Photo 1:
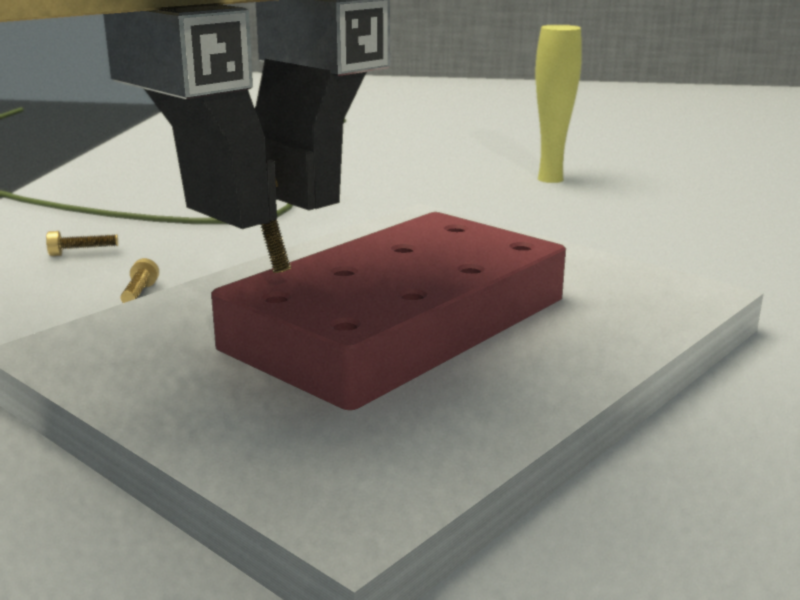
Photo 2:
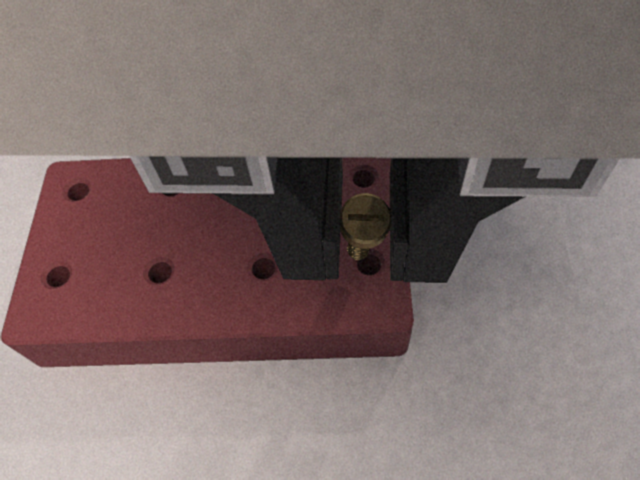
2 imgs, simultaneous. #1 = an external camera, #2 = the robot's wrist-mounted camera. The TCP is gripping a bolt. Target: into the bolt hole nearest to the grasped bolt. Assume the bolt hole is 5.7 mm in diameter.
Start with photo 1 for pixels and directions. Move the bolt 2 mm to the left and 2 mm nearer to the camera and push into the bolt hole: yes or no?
No. Swing the bolt's tail end 13° to the right and 11° nearer to the camera, pivoting on its lower end. Then make that move, and push it straight in.
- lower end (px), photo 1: [282, 270]
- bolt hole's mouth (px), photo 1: [276, 297]
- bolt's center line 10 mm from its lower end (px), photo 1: [271, 232]
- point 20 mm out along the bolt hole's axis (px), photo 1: [272, 222]
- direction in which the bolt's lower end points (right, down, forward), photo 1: [0.24, 0.94, 0.23]
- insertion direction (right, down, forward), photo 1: [0.00, 0.92, 0.39]
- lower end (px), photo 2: [357, 249]
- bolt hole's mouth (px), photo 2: [369, 262]
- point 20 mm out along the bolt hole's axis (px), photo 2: [370, 215]
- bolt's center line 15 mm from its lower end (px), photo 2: [362, 231]
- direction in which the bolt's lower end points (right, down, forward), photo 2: [0.01, 0.23, 0.97]
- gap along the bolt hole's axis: 7 mm
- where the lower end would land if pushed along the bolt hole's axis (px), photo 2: [358, 263]
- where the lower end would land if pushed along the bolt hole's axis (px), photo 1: [283, 294]
